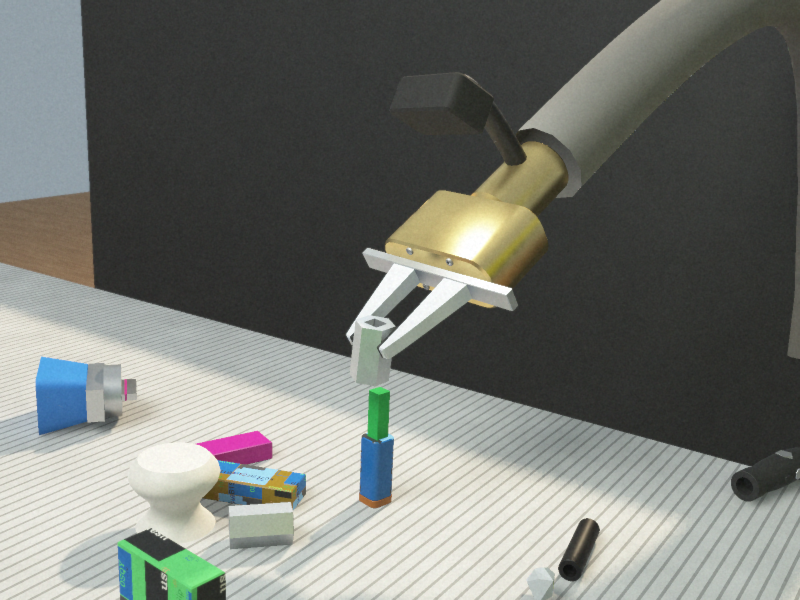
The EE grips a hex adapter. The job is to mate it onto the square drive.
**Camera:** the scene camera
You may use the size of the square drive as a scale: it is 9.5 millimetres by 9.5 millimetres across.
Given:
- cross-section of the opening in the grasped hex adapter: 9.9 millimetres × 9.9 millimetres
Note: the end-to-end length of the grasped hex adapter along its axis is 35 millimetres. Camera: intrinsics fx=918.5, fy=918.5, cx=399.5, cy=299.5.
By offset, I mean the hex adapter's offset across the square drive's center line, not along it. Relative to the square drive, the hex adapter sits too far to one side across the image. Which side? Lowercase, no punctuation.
left
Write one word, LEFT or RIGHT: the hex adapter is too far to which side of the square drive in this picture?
LEFT
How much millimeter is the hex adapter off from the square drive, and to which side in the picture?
6.5 mm to the left
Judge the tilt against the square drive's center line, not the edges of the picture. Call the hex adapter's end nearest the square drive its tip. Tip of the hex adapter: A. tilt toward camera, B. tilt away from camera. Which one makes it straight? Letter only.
A
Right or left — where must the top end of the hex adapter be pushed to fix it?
It must be pushed to the left.
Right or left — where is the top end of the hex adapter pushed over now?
It is pushed over to the right.
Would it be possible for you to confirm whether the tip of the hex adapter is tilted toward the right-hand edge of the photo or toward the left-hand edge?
It is tilted toward the left-hand edge.
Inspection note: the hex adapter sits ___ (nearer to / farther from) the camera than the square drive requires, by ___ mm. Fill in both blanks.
Nearer to, 10.5 mm
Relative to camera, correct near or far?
Far
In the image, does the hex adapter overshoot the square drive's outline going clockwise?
No.
